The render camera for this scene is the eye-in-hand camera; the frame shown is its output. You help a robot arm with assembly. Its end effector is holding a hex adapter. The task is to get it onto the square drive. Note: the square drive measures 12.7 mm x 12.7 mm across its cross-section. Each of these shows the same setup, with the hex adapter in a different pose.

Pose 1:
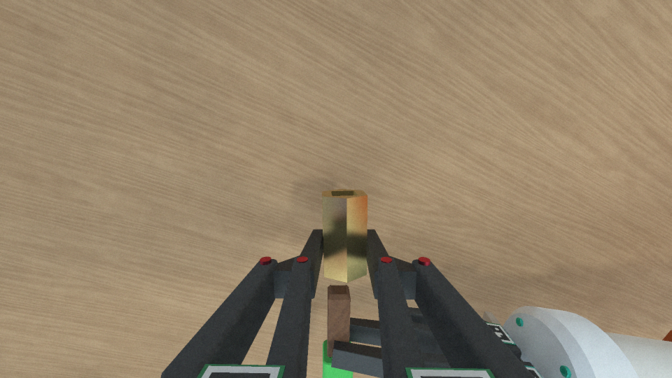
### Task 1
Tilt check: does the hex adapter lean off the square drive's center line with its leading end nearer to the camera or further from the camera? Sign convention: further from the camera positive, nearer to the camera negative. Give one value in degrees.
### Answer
-1
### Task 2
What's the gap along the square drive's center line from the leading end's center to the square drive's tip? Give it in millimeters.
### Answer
12 mm

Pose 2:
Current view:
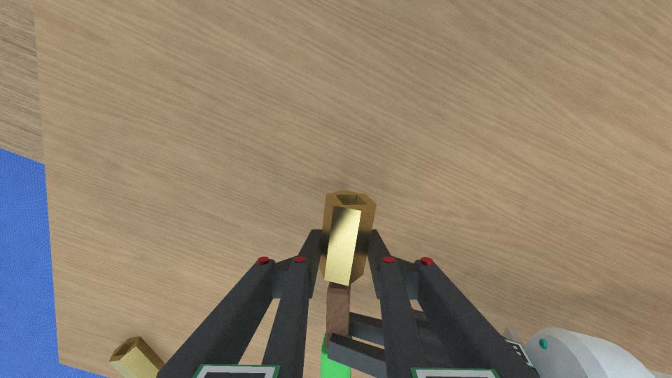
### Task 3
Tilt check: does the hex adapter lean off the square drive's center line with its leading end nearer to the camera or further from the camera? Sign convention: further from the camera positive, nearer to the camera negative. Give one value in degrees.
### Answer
7
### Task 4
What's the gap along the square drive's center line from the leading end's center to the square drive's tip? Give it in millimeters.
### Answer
8 mm

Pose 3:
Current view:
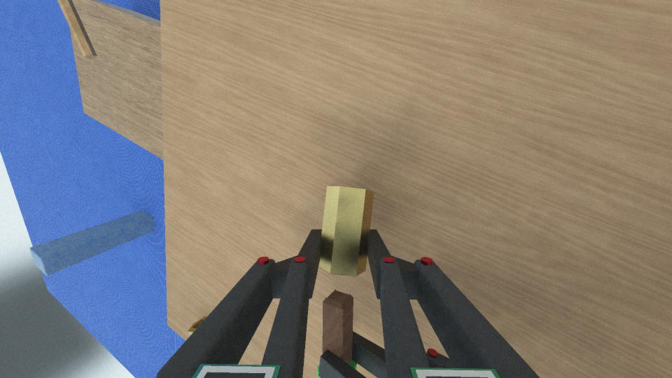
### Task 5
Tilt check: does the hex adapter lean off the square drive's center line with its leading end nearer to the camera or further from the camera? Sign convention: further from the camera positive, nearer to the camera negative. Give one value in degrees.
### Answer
-11
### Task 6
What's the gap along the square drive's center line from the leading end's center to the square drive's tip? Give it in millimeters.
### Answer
13 mm

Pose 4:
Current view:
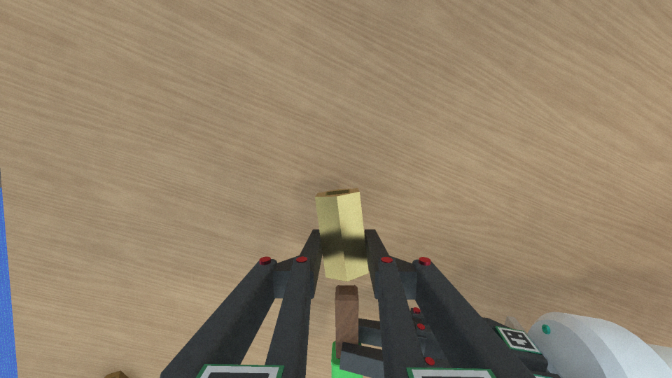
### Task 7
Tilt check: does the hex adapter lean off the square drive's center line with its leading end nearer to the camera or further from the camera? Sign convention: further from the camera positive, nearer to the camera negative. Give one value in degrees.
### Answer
-4
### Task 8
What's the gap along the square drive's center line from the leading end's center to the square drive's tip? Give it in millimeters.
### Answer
10 mm

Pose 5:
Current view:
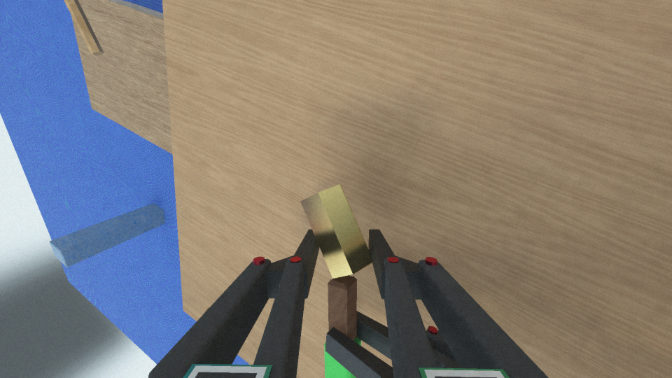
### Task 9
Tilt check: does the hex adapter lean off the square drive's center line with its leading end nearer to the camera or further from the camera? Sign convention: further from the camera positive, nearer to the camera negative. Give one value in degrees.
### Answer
-13
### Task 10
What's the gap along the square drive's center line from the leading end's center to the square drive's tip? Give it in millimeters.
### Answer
8 mm

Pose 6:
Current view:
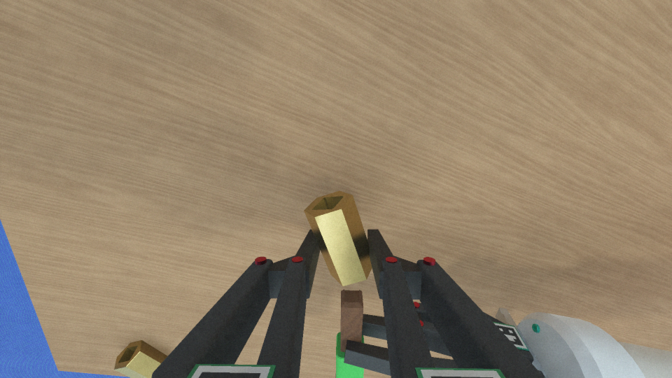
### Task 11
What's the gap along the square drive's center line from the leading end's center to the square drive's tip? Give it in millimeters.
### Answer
14 mm

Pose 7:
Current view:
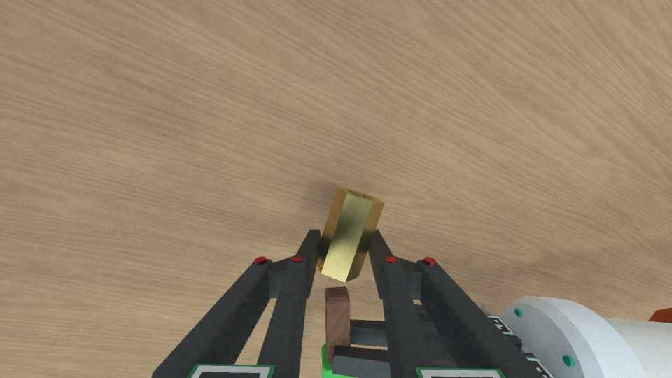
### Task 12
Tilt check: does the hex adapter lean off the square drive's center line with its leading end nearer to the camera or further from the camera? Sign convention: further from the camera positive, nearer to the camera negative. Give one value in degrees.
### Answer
-3
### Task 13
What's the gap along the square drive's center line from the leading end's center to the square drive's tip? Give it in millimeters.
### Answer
10 mm

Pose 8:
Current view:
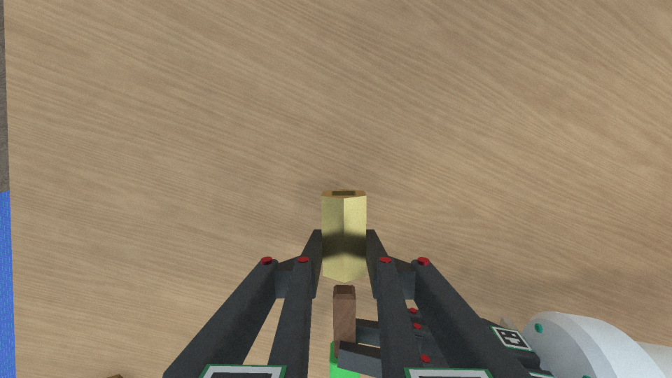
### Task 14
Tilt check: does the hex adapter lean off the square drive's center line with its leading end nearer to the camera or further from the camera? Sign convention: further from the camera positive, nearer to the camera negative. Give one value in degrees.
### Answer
0
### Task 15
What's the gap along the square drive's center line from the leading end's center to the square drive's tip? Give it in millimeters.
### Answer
12 mm
